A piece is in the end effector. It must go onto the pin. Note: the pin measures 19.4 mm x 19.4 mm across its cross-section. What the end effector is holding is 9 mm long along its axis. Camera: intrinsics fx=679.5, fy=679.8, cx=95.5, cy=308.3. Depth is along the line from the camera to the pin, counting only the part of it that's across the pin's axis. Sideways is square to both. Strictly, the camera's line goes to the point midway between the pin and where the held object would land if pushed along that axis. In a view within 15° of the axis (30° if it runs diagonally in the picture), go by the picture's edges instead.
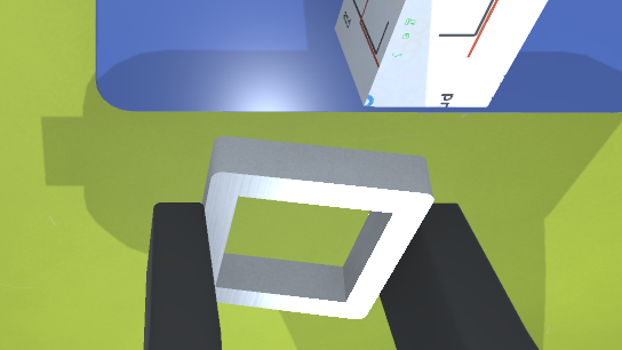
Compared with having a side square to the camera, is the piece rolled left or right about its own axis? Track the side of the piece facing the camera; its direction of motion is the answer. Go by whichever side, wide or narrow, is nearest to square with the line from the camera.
Right

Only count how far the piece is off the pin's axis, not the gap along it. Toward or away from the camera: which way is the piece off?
Away from the camera

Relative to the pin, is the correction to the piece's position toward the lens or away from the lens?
Toward the lens

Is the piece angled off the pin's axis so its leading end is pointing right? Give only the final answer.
Yes

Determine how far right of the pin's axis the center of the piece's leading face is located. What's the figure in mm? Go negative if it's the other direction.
-29.8

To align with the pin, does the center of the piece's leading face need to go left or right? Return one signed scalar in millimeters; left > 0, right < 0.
-29.8

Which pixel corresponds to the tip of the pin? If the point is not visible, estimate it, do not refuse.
[452, 51]

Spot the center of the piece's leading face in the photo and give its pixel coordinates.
[295, 216]

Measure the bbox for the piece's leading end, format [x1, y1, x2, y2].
[189, 133, 429, 284]

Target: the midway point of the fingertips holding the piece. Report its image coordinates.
[293, 242]

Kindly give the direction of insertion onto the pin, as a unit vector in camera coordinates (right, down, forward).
[-0.01, -0.81, 0.59]

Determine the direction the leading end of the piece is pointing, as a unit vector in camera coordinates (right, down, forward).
[0.14, -0.81, 0.57]

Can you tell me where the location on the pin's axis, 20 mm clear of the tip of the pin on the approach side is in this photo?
[501, 143]

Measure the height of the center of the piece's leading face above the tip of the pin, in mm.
2.9 mm

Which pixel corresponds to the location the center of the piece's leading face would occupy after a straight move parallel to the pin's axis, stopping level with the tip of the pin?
[292, 205]
